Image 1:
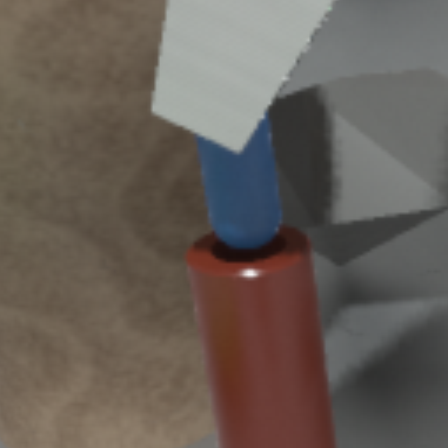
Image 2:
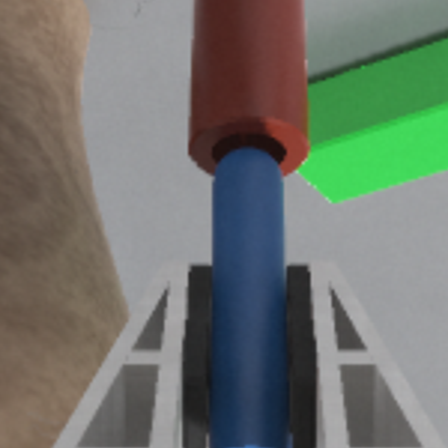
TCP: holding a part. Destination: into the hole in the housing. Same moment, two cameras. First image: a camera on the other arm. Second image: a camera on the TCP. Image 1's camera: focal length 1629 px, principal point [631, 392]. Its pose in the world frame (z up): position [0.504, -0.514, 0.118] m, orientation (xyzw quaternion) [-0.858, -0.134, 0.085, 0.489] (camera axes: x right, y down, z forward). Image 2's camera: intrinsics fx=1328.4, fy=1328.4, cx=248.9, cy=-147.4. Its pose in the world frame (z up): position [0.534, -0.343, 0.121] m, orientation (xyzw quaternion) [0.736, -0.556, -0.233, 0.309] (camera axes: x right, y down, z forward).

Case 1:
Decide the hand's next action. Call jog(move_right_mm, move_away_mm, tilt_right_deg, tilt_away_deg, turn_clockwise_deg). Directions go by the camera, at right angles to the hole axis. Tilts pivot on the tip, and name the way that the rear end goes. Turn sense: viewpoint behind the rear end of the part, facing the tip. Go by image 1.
jog(-0.2, -0.1, 0, 0, 0)
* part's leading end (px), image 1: [250, 244]
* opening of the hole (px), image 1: [248, 246]
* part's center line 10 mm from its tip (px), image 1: [236, 157]
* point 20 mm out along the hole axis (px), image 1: [221, 66]
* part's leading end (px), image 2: [247, 153]
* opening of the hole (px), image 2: [248, 153]
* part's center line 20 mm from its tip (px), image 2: [249, 334]
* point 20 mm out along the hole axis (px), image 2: [248, 333]
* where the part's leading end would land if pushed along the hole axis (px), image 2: [247, 152]
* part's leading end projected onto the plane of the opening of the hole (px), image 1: [250, 246]
